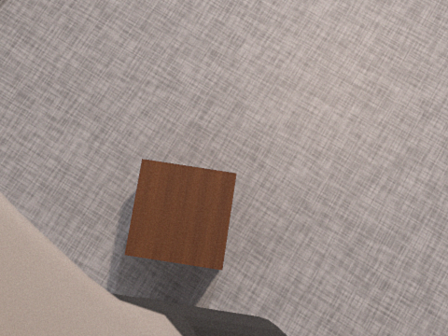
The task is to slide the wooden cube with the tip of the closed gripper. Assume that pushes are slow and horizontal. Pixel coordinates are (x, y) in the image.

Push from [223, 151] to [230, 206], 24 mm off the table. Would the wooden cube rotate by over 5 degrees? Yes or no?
Yes
